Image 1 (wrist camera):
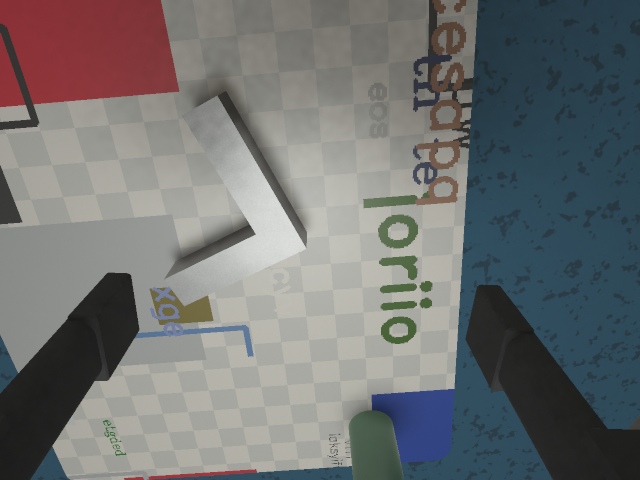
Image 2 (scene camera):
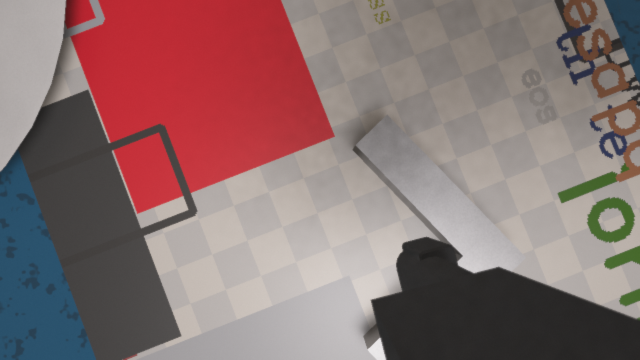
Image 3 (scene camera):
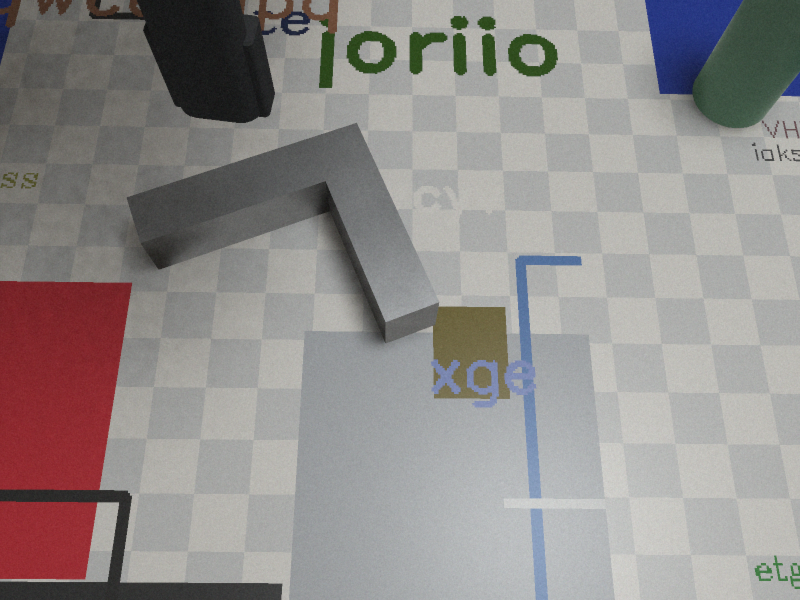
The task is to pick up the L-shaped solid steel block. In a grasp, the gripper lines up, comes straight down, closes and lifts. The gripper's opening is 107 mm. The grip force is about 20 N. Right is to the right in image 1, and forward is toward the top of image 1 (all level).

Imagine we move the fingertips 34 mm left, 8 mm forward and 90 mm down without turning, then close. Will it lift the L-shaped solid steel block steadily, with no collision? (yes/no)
yes

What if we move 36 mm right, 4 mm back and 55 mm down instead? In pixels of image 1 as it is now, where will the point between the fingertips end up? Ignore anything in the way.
(389, 245)

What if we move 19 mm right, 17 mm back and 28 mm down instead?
(355, 305)

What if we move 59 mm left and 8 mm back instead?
(123, 331)
